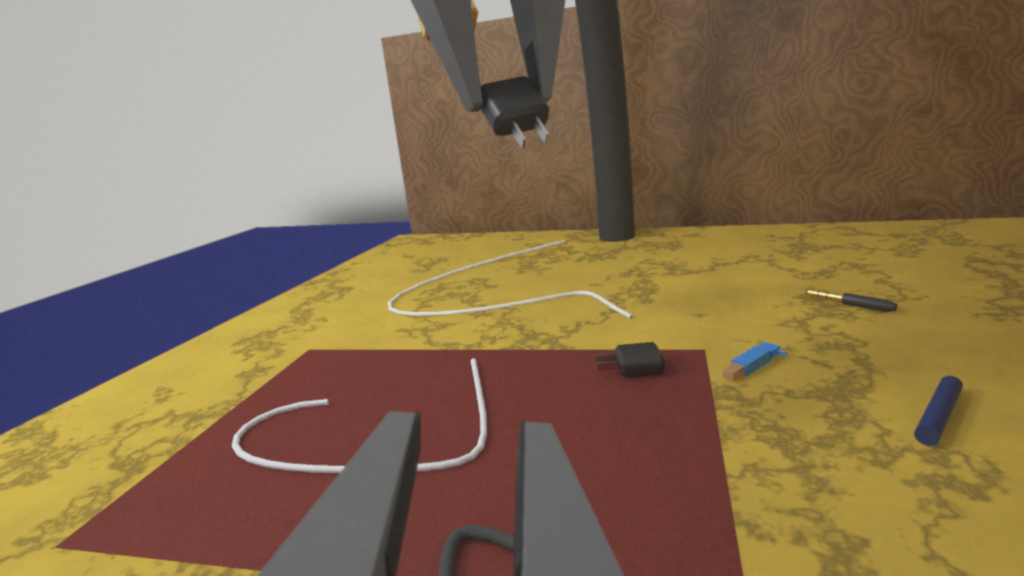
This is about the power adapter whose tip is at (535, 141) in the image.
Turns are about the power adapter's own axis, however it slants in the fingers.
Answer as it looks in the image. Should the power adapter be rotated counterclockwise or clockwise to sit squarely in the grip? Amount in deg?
clockwise, 6°
